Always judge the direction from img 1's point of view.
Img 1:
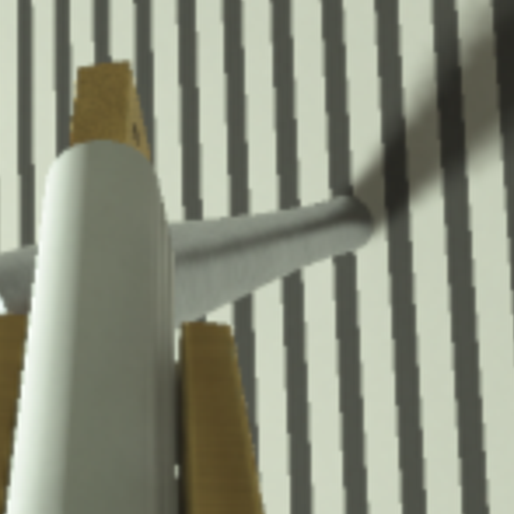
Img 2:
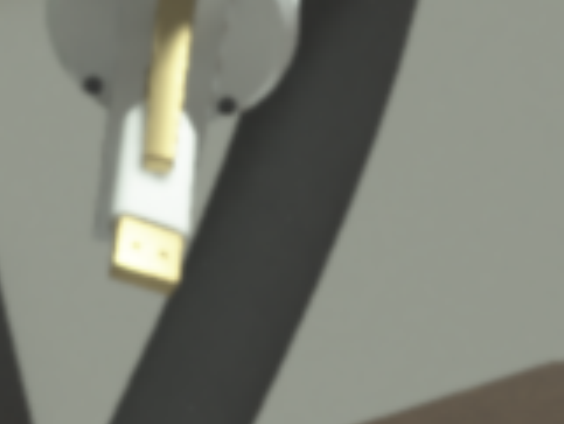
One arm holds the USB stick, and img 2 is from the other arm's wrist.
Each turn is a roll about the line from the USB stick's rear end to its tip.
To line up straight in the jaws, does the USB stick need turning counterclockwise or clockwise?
Clockwise
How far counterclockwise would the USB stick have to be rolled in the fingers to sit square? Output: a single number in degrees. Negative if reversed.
-13
